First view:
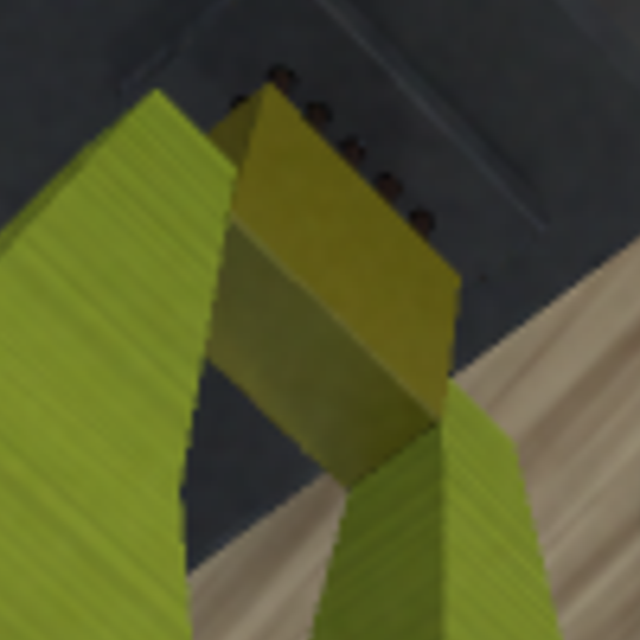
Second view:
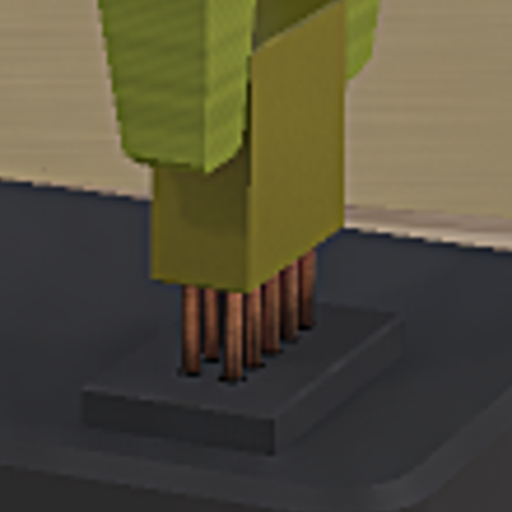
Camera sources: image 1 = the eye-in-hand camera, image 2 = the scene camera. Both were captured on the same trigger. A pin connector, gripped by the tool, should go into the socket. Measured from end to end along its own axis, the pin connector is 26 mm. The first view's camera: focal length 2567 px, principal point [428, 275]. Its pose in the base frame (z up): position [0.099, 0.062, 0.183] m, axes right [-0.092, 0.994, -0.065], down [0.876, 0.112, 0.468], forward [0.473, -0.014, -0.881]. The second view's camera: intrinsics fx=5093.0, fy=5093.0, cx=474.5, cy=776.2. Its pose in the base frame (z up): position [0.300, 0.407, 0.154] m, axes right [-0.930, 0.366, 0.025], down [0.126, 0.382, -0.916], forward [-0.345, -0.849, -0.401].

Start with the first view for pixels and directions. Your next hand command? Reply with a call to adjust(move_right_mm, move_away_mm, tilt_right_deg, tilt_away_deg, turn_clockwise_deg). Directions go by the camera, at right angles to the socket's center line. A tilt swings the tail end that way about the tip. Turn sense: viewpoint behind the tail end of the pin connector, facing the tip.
adjust(0.0, 0.2, 0, 0, 0)
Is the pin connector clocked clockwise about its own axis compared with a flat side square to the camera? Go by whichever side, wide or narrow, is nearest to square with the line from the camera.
Yes
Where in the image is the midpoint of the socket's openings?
[332, 167]
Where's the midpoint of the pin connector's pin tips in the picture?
[332, 166]
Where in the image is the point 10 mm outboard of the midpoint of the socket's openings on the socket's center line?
[317, 234]
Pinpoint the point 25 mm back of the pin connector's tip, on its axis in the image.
[291, 346]
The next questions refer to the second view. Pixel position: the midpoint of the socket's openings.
[246, 348]
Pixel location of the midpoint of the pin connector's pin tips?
[248, 346]
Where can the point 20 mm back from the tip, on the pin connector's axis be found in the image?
[250, 96]
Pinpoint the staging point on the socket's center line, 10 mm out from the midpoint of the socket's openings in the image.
[247, 224]
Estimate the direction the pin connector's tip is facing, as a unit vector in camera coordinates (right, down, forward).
[-0.02, 0.92, 0.40]
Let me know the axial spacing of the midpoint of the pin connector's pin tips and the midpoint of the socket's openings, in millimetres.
0.1 mm
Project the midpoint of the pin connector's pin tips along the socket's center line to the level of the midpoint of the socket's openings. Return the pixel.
[248, 348]
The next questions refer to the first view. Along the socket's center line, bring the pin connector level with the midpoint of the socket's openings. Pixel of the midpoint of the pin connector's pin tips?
[333, 165]
